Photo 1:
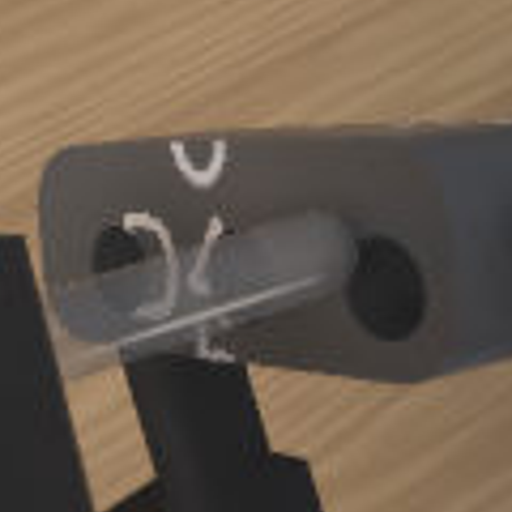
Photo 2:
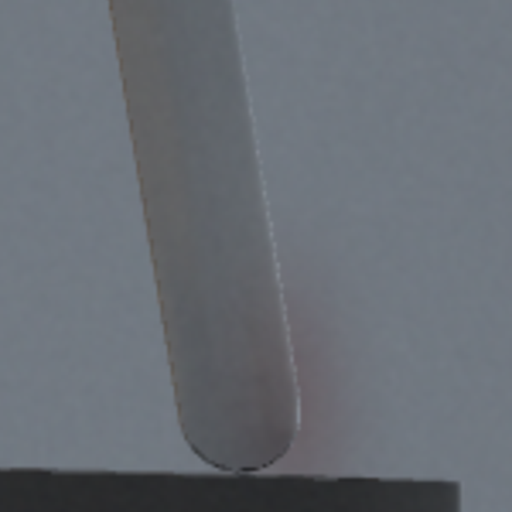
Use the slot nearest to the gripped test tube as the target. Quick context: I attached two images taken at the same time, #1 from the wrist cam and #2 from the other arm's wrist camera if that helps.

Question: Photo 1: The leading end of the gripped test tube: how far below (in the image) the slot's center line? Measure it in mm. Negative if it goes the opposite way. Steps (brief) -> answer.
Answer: Tip at [348, 242], slot at [383, 288]
Gap along the axis ≈ 0.3 mm
Pushed straight in, it lands at [350, 242]
Its miss has a component of 51.6 px up in the image
Scale that way ≈ 10.34 px/mm
Offset = 51.6 / 10.34 = 5.0 mm
Final answer: -5.0
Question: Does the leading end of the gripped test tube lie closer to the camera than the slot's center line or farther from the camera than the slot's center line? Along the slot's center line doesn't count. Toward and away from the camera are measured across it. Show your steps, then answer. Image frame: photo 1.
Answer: Photo 1: tip at [348, 242], slot at [383, 288]
Photo 2: tip at [248, 469], slot at [316, 477]
Let g be the gap along the axis, d the offset away from photo 1's camera, and s the offset downward in photo 1
s ≈ -5.0 mm
In photo 1 it looks 2.3 mm out along the axis: 0.67 g + 0.74 d + 0.02 s = 2.3
In photo 2 it looks 0.4 mm out along the axis: 1.0 g - 0.01 s = 0.4
Solving: g = 0.4 mm, d = 2.9 mm
Final answer: Farther
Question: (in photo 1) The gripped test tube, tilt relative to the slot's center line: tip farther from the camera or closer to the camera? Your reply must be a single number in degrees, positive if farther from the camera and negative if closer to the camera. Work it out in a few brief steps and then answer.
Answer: Tip at [348, 242]
30 mm back along its center line: [92, 324]
If it were straight, that would be at [121, 282]
The difference has a component of 43.9 px farther from the camera
At about 6.8 px/mm, that's 43.9 / 6.8 = 6.5 mm
Its rear end leans asin(6.5 / 30) = 13° that way, so its tip points closer to the camera
Final answer: -13
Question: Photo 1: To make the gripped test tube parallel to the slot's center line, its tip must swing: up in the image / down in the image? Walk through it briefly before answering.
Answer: Tip at [348, 242]
30 mm back along its center line: [92, 324]
If it were straight, that would be at [121, 282]
The difference has a component of 36.3 px down in the image
At about 11.3 px/mm, that's 36.3 / 11.3 = 3.2 mm
Its rear end leans asin(3.2 / 30) = 6° that way, so its tip points up in the image
Final answer: Down
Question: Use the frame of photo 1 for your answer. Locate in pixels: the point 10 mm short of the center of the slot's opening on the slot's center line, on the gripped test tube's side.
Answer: [313, 302]
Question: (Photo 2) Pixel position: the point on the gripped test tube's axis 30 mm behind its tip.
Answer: [175, 30]
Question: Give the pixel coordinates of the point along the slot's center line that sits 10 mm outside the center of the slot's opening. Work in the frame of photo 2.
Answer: [317, 323]
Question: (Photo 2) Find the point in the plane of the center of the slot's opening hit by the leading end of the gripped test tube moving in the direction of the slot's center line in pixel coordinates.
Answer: [248, 475]
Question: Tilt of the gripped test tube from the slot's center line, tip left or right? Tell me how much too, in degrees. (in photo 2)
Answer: Right, 9 degrees
